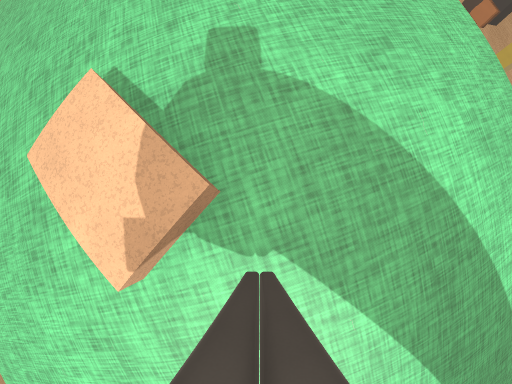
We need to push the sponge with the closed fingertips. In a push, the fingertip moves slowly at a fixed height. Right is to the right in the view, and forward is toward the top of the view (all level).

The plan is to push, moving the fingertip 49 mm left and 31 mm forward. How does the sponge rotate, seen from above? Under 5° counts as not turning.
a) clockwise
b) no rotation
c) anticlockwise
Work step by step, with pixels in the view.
The push goes from [259, 280] to [150, 207].
In the view, it goes mostly left.
The center of mass is at [108, 171]. Projected to the push's height, it's at [100, 168].
The push's line passes through the center of mass.
Pushing left, through the center of mass, slides it with almost no turn.
Answer: b

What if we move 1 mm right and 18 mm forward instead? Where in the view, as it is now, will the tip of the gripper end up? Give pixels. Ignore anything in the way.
[262, 239]
